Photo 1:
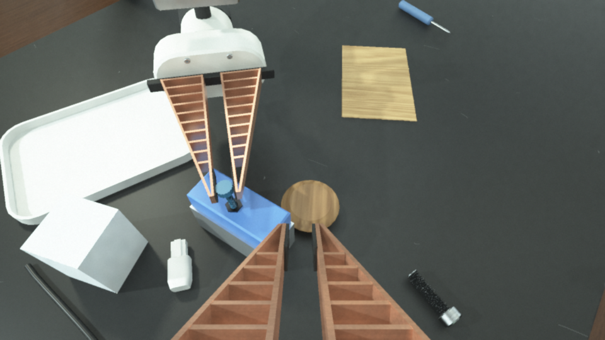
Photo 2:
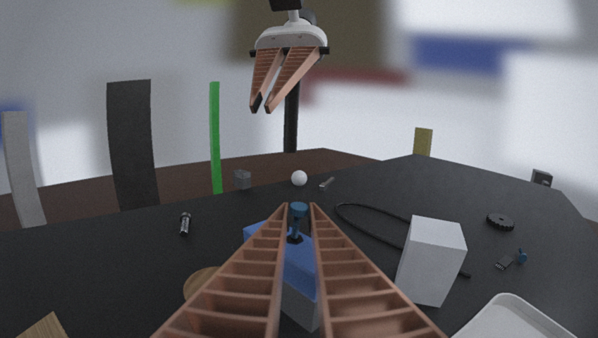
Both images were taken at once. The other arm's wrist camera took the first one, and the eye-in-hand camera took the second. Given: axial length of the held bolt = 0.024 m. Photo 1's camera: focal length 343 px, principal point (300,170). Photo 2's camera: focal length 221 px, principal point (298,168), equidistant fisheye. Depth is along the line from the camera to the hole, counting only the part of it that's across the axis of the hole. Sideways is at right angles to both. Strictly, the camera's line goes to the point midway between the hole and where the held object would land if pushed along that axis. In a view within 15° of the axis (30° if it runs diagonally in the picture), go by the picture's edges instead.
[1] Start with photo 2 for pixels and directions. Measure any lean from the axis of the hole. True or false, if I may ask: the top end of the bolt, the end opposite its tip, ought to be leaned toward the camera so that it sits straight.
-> False
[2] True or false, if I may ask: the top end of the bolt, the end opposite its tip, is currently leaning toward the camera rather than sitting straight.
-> True
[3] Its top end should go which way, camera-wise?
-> Away from the camera.
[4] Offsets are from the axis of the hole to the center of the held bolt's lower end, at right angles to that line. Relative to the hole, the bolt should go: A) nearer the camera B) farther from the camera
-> A
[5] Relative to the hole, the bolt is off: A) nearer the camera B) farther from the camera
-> B
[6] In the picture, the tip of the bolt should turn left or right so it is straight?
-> right
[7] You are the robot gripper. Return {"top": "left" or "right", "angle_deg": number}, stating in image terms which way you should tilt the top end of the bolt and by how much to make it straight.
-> {"top": "left", "angle_deg": 6}
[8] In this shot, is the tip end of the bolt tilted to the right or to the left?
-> It's tilted to the left.
